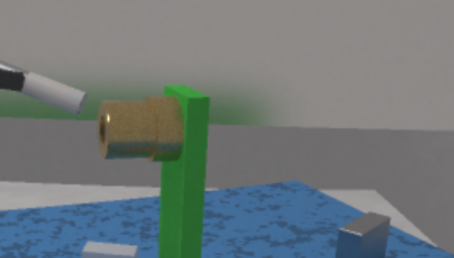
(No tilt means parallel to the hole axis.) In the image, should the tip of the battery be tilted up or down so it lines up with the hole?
up
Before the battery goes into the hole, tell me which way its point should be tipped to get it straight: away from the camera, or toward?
Away
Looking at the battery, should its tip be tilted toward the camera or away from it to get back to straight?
away
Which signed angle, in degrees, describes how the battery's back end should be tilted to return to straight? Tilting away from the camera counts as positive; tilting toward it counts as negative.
-22°
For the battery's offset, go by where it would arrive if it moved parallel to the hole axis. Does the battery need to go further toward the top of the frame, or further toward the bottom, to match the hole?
Further toward the bottom
